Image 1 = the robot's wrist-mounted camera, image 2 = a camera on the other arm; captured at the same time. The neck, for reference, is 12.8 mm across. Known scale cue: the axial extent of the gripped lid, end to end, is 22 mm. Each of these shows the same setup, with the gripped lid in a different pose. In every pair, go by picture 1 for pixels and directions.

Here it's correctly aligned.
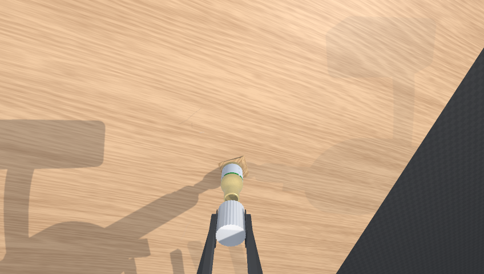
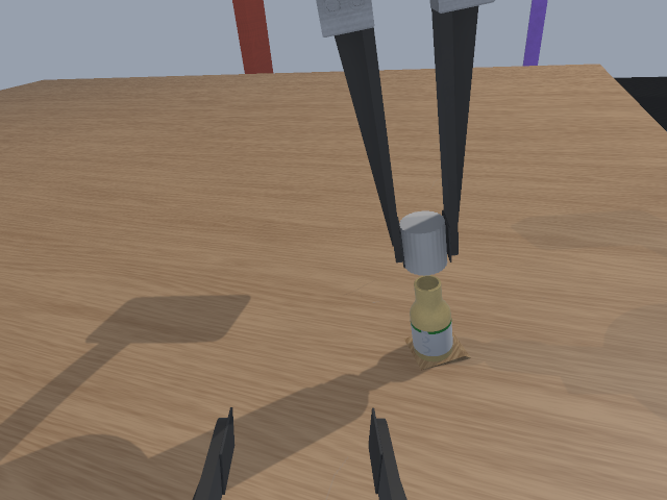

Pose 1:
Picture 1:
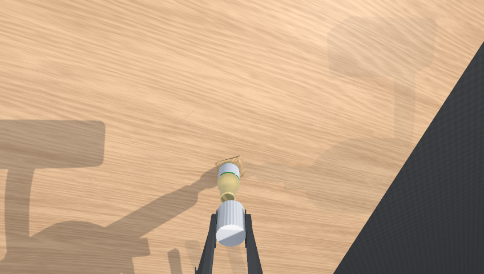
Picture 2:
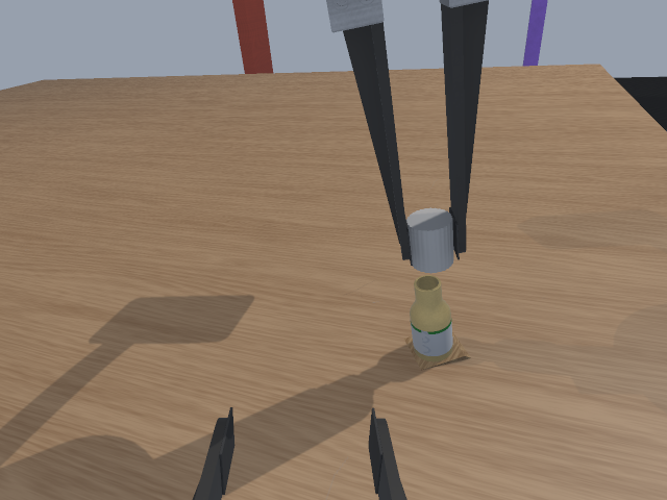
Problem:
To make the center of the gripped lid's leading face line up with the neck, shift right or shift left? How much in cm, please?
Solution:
Left, 0.3 cm
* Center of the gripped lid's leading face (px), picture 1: (231, 210)
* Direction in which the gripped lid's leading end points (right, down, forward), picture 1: [-0.05, -0.38, 0.92]

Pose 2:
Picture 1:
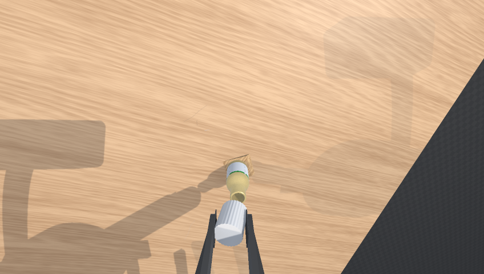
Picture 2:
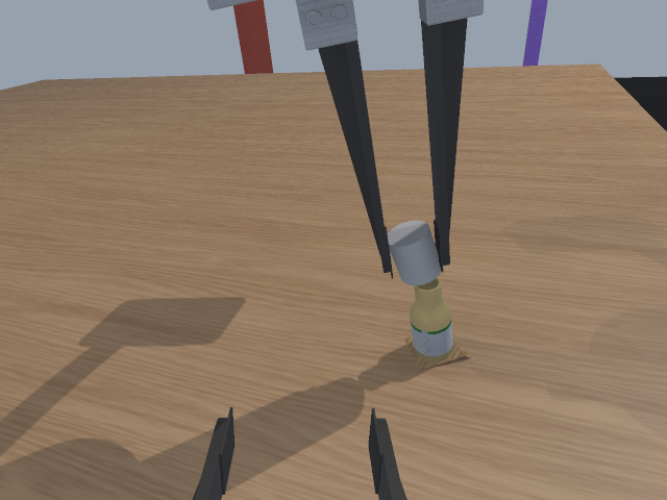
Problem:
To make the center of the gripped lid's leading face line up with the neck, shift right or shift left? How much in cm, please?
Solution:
Right, 0.3 cm
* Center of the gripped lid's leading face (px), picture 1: (234, 210)
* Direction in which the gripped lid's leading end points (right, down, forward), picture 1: [0.16, -0.36, 0.92]

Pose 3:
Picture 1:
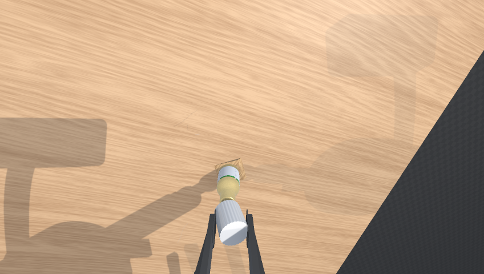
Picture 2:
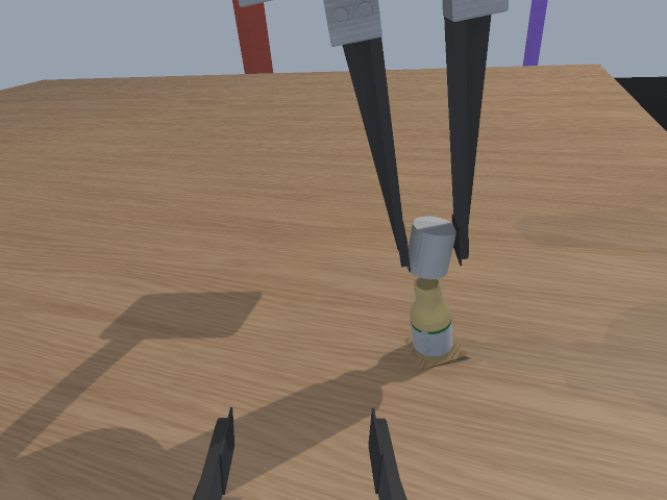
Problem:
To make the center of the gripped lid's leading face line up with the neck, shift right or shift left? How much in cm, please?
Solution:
0.0 cm
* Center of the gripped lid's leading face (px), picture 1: (227, 210)
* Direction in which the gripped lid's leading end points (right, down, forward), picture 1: [-0.28, -0.31, 0.91]
